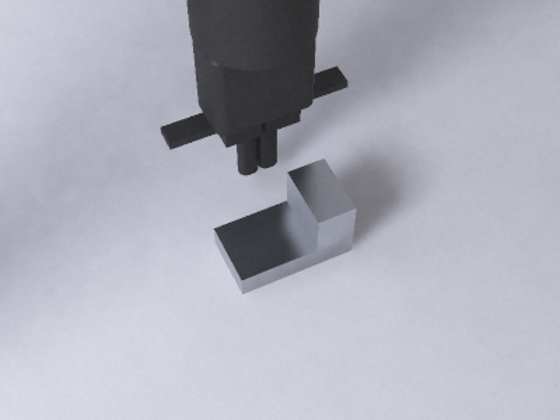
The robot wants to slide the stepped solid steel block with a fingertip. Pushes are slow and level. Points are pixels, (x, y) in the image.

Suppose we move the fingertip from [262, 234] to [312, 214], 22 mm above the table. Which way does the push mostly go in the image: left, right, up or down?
right

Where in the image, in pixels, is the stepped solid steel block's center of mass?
[297, 226]

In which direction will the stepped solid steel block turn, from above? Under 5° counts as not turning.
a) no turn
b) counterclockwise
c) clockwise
a
